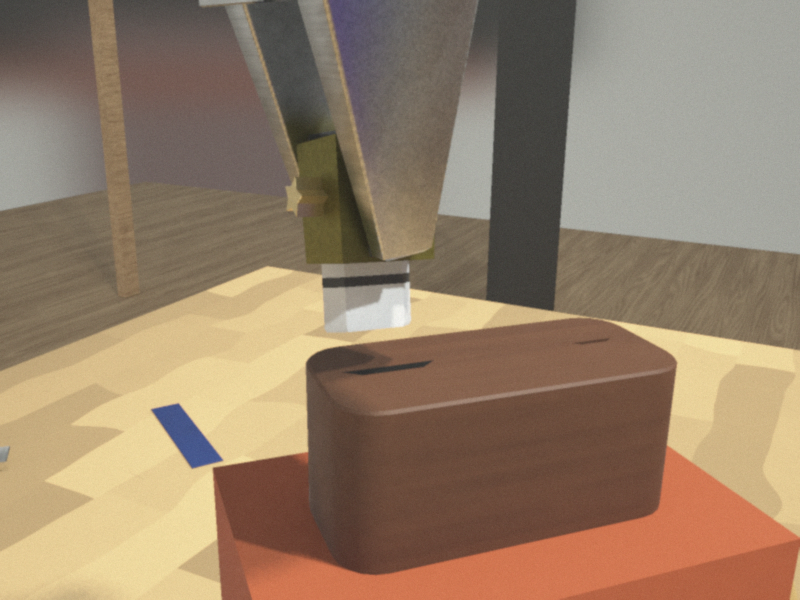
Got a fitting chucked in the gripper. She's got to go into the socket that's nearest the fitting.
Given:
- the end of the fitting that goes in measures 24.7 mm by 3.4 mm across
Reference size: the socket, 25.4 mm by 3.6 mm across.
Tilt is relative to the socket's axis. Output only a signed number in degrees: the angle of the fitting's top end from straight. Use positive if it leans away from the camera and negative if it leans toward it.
13.8
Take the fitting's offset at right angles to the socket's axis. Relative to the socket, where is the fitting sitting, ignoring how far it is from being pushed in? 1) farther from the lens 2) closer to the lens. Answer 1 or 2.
2
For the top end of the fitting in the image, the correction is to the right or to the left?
right
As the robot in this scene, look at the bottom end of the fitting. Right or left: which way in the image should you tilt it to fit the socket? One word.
left
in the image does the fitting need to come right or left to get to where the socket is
right
